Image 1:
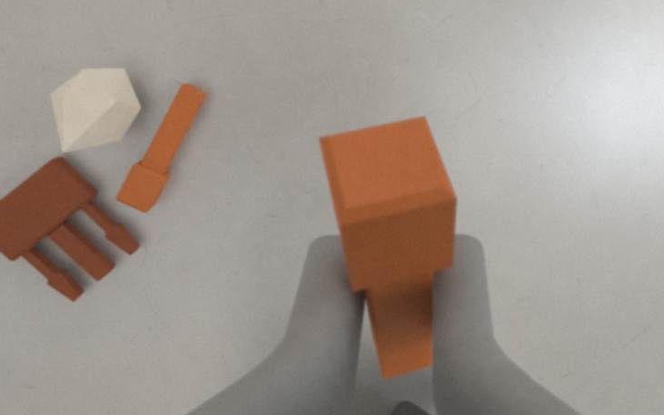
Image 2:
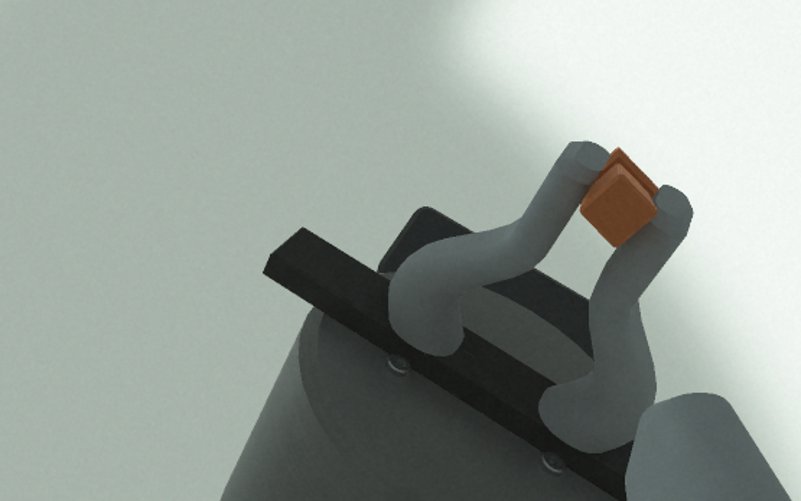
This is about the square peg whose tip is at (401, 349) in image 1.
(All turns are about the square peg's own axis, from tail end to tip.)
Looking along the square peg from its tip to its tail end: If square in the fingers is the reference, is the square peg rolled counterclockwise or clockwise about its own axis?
clockwise
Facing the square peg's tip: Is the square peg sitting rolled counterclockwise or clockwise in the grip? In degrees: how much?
clockwise, 16°
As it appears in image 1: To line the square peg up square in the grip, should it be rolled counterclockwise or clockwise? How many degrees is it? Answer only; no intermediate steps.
clockwise, 16°
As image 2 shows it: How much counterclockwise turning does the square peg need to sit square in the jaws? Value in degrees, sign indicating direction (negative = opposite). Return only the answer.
16
